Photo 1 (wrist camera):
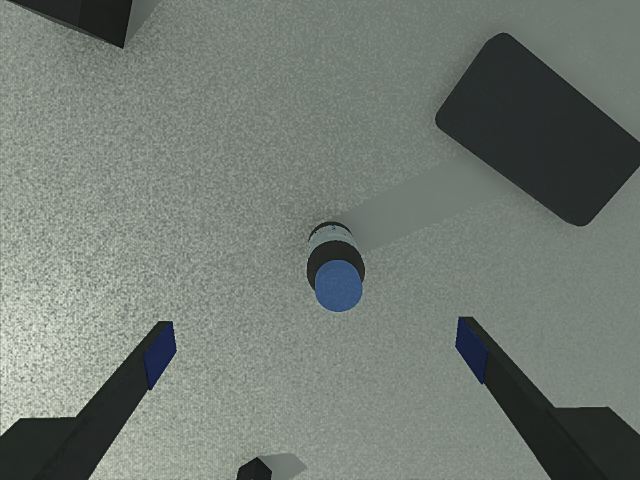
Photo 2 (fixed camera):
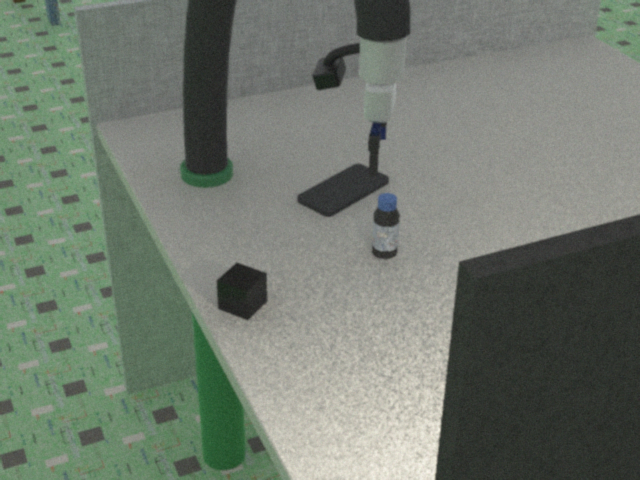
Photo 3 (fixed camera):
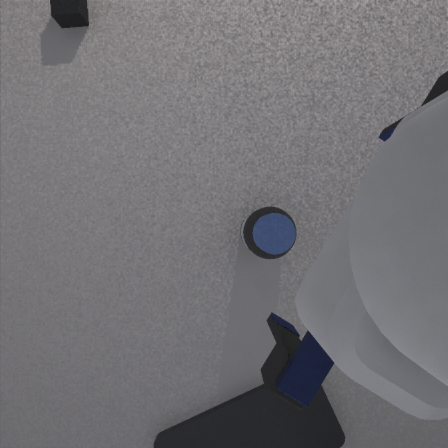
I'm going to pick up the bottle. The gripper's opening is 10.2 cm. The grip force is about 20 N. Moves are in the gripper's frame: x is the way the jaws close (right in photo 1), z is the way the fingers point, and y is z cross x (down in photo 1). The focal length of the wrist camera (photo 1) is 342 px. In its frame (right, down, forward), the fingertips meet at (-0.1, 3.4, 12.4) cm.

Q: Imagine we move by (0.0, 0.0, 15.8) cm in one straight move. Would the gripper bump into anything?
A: Yes

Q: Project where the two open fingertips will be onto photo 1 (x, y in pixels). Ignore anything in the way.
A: (251, 229) and (378, 227)

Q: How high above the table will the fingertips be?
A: 1.3 cm

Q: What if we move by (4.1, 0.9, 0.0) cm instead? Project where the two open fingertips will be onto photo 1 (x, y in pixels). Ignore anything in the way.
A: (289, 355) and (563, 350)

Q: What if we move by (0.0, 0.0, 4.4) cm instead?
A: (210, 286) and (420, 283)
